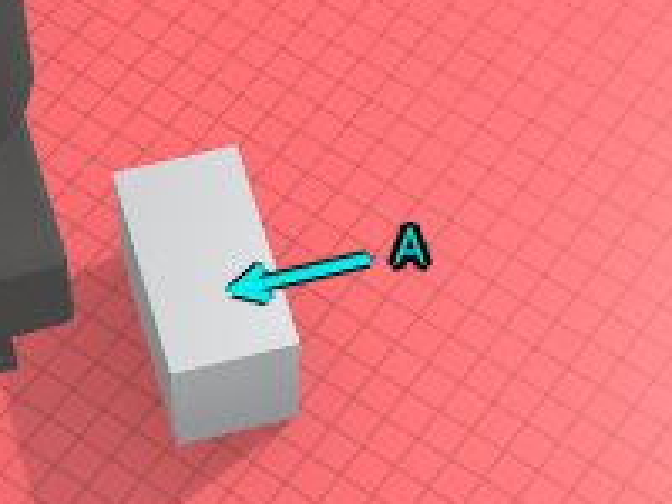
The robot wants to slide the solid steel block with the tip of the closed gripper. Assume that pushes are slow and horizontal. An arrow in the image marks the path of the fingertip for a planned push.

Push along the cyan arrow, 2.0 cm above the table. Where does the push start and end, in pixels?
From (366, 259) to (236, 289)

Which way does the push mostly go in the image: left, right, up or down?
left

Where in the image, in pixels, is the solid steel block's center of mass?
(206, 295)

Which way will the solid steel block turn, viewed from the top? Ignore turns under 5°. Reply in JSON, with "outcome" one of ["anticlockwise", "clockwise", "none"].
{"outcome": "none"}
